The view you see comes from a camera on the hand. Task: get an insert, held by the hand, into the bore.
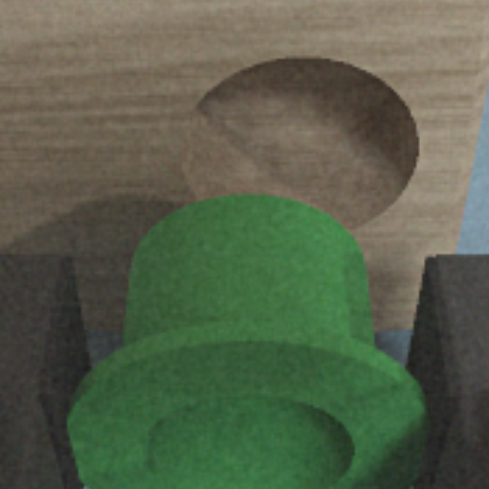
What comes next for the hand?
Move the insert 5.6 mm right and 9.4 mm toward the camera. Then guide it straight in.
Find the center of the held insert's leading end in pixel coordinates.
[248, 281]
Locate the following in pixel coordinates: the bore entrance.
[300, 155]
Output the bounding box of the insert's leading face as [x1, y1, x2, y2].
[130, 194, 366, 354]
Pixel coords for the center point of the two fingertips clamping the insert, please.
[248, 326]
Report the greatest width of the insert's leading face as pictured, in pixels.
236 px
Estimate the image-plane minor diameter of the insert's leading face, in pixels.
160 px
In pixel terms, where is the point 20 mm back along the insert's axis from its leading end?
[248, 444]
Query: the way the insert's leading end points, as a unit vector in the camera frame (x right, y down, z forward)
[0.00, -0.66, 0.75]
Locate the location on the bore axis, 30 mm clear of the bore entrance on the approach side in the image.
[313, 393]
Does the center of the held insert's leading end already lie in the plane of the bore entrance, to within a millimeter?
no
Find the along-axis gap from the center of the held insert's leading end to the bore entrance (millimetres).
8.6 mm
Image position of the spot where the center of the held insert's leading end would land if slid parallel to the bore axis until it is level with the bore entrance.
[248, 222]
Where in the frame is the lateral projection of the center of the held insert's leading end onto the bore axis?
[303, 213]
